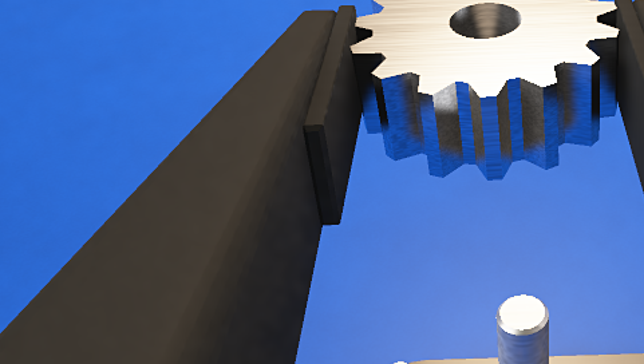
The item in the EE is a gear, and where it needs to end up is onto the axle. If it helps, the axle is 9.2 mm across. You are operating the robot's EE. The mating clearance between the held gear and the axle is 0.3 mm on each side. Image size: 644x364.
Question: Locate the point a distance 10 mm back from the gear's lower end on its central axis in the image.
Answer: (487, 38)
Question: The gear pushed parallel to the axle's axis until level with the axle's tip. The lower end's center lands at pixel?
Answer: (501, 319)
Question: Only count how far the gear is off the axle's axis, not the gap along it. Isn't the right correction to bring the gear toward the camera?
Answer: No
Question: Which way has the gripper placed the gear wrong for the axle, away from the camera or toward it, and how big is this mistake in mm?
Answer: Toward the camera, 1.4 mm.
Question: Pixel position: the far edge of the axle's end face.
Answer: (521, 295)
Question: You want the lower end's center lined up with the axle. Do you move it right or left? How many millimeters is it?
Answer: Right, 3.7 mm
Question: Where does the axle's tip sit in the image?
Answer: (522, 312)
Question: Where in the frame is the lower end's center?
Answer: (491, 97)
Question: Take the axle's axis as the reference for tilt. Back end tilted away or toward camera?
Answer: toward
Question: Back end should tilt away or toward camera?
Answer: away
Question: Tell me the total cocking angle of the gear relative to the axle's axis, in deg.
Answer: 2.7°
